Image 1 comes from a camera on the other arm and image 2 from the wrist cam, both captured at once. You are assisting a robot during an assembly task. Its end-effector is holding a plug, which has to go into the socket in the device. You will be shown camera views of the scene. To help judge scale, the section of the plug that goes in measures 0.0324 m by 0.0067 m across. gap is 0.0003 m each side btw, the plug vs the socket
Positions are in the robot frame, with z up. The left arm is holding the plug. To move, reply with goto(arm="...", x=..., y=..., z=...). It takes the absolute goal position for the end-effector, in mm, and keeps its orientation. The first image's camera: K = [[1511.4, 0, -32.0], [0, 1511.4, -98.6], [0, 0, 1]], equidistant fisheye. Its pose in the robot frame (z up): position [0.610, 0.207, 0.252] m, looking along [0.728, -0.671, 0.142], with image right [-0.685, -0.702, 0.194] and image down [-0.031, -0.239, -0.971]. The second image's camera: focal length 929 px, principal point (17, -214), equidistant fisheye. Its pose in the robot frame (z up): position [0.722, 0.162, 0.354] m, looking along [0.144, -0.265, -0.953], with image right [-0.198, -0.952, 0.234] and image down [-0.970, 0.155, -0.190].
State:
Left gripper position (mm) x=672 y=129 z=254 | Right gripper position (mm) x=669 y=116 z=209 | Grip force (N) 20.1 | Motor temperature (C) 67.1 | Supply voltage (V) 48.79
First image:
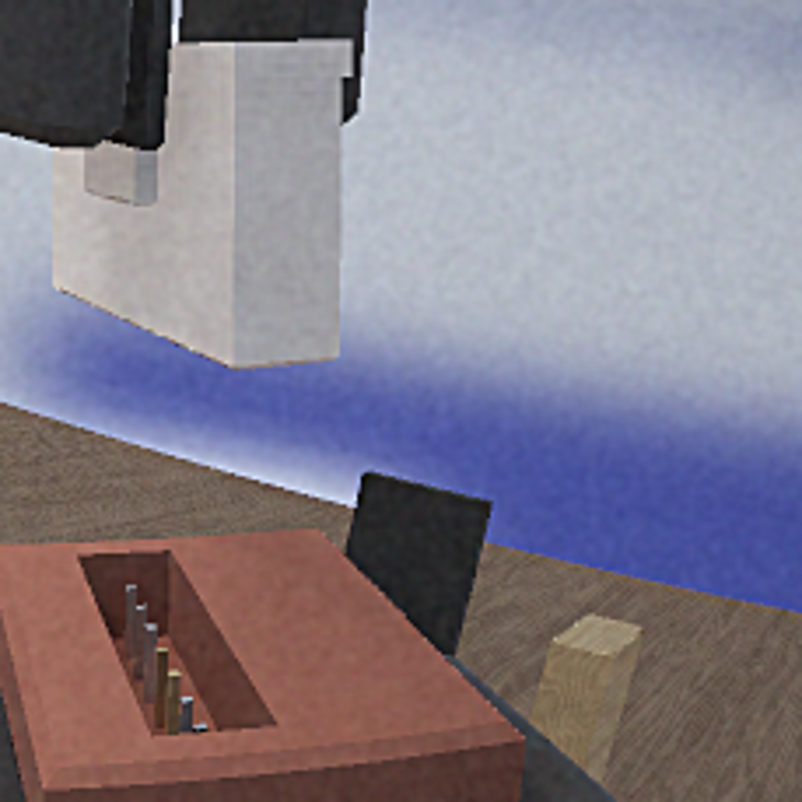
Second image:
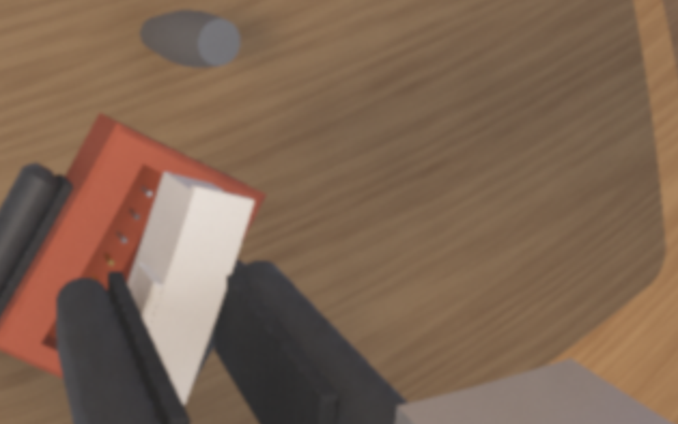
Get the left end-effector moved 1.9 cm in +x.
goto(arm="left", x=691, y=129, z=254)

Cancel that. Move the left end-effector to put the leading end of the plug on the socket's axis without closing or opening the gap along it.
goto(arm="left", x=671, y=131, z=254)
